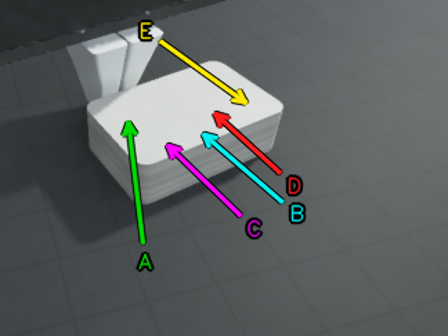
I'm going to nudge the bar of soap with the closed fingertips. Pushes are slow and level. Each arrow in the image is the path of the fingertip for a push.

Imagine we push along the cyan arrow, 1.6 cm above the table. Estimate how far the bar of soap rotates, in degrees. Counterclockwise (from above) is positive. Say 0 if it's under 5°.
0
